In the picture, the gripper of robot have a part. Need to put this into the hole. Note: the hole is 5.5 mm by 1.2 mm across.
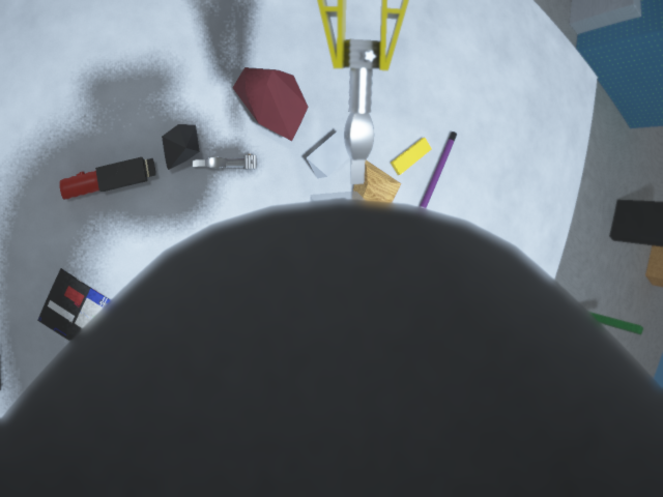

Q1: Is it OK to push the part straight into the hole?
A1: No. Shift the part 6.6 mm to the left and 1.1 mm toward the viewer. Then push it straight in.
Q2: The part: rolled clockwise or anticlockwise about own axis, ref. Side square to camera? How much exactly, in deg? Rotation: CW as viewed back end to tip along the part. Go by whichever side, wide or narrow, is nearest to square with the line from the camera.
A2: Unclear from this view: probably between 3 degrees clockwise and 33 degrees anticlockwise. A closer look or another angle would help.
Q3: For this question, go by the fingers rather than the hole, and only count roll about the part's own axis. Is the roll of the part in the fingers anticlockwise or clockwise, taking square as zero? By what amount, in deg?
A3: Can't tell exactly from this view: probably between 11 degrees anticlockwise and 46 degrees anticlockwise. I'd look again from closer, or from another side.
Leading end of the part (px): (356, 183)
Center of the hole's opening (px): (338, 199)
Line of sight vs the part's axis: 72 degrees
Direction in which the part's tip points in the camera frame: [-0.02, 0.88, 0.48]
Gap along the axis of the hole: 6.1 mm
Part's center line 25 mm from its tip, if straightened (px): (359, 117)
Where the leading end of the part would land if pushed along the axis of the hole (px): (356, 198)
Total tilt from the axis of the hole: 0 degrees
